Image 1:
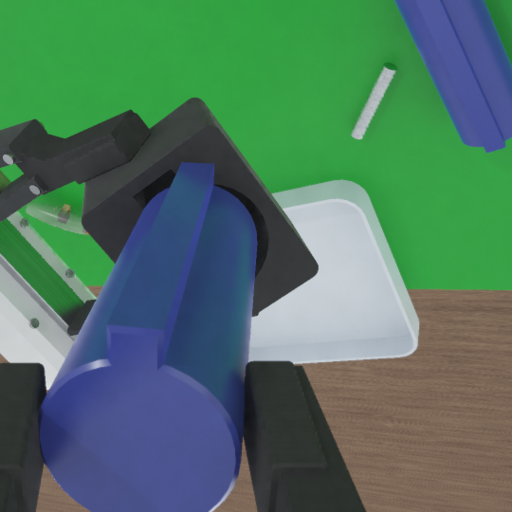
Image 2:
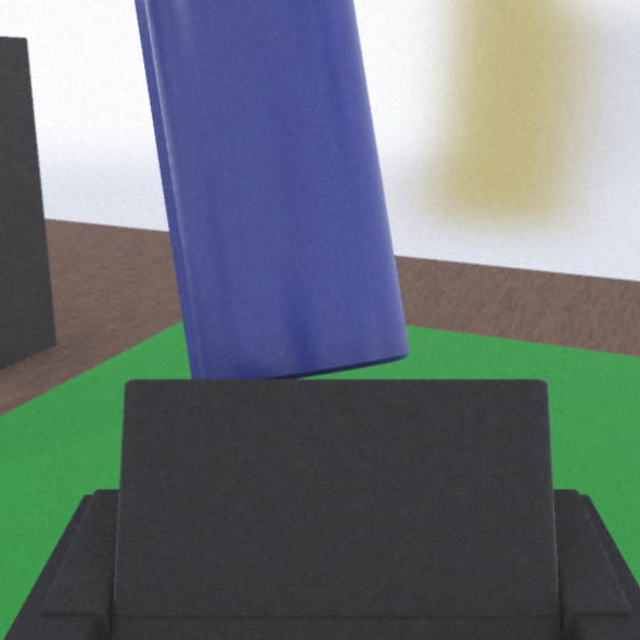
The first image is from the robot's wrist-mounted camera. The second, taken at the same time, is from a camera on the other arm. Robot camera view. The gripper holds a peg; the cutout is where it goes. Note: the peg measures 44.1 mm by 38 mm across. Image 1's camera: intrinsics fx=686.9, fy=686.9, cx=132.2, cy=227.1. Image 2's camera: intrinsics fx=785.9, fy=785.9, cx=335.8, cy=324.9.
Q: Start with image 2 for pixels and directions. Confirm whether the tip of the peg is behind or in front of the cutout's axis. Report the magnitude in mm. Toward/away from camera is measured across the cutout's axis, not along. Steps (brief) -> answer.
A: Image 2: tip at [307, 373], cutout at [336, 396]
Image 1: tip at [196, 238], cutout at [202, 246]
Let g be the gap along the axis, d the offset away from image 2's camera, and s the offset to the right in image 2
s ≈ -5.3 mm
In image 2 it looks 4.2 mm out along the axis: 1.0 g - 0.1 d = 4.2
In image 1 it looks -1.3 mm across the axis (right is positive): 0.93 d + 0.36 s = -1.3
Solving: g = 4.3 mm, d = 0.7 mm
Answer: 0.7 mm behind
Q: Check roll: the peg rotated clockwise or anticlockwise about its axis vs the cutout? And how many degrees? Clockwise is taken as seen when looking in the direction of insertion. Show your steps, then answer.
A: Across its tip, its midline runs from [224, 383] to [405, 360]
Matched to the cutout, that would run from [193, 391] to [421, 355]
So it's rolled about 37° clockwise
Answer: 37 degrees clockwise
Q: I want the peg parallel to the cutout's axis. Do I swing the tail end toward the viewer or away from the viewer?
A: Away
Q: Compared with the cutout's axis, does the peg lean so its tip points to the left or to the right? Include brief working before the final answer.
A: Tip at [307, 373]
50 mm back along its center line: [266, 105]
If it were straight, that would be at [309, 118]
The difference has a component of 41.4 px to the left
At about 5.27 px/mm, that's 41.4 / 5.27 = 7.9 mm
Its tail end leans asin(7.9 / 50) = 9° that way, so its tip points to the right
Answer: Right
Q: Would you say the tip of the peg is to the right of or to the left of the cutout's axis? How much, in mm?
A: 5.3 mm left
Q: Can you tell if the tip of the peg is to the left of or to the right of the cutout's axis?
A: Left
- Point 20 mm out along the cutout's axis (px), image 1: [211, 274]
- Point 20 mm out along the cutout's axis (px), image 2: [336, 288]
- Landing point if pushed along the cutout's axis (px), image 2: [307, 396]
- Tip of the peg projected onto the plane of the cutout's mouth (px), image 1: [194, 233]
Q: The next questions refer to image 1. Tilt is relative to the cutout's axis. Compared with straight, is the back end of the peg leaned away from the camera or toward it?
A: Toward the camera
